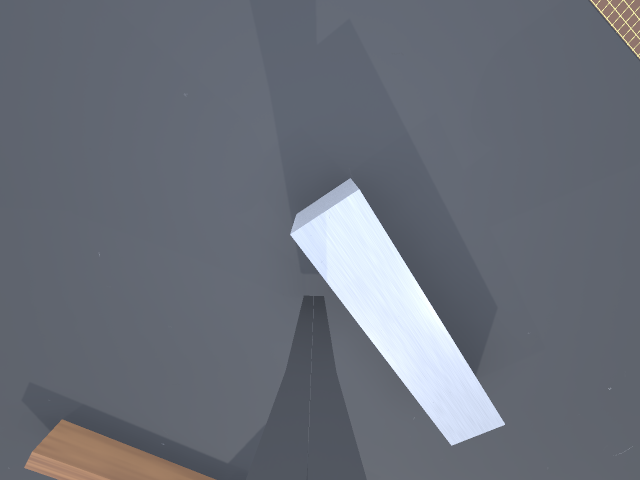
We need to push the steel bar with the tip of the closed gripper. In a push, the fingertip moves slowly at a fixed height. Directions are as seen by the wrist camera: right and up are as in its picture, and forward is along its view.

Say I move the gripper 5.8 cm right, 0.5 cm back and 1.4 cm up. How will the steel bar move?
It slides, and turns clockwise by about 30° (seen from above).
